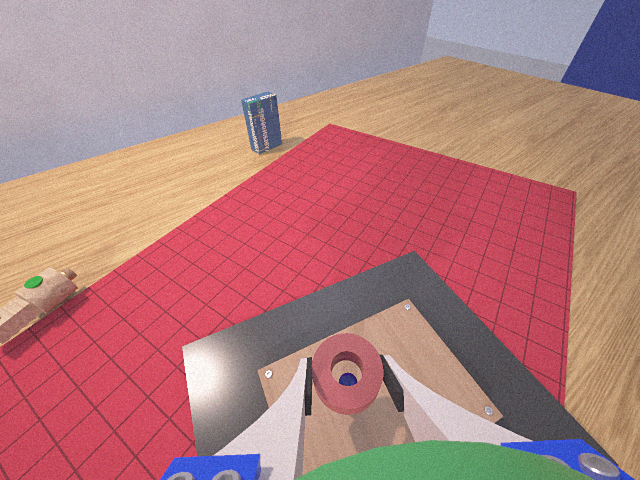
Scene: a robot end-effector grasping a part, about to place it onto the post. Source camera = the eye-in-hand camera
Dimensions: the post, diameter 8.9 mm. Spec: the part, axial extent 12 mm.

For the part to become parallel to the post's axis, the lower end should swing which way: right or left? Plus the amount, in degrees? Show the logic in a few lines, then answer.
Lower end at (346, 376)
10 mm back along its center line: (347, 369)
If it were straight, that would be at (347, 368)
The difference has a component of 0.5 px left
At about 2.33 px/mm, that's 0.5 / 2.33 = 0.2 mm
Its top leans asin(0.2 / 10) = 1° that way, so its lower end points right
Answer: left, 1°

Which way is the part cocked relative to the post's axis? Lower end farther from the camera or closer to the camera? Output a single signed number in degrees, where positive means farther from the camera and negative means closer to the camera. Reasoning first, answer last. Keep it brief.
Lower end at (346, 376)
10 mm back along its center line: (347, 369)
If it were straight, that would be at (347, 368)
The difference has a component of 1.1 px closer to the camera
At about 2.36 px/mm, that's 1.1 / 2.36 = 0.5 mm
Its top leans asin(0.5 / 10) = 3° that way, so its lower end points farther from the camera
Answer: 3

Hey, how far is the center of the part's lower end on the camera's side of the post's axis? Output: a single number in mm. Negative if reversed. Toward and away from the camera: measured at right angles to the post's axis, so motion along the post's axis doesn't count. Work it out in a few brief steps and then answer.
Lower end at (346, 376), post at (348, 381)
Gap along the axis ≈ 2.6 mm
Pushed straight on, it lands at (346, 378)
Its miss has a component of 2.5 px farther from the camera
Scale that way ≈ 2.26 px/mm
Offset = 2.5 / 2.26 = 1.1 mm
Answer: -1.1
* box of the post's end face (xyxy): [342, 375, 353, 387]
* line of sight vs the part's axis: 16°
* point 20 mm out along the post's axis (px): (351, 365)
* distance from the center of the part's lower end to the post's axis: 1.6 mm
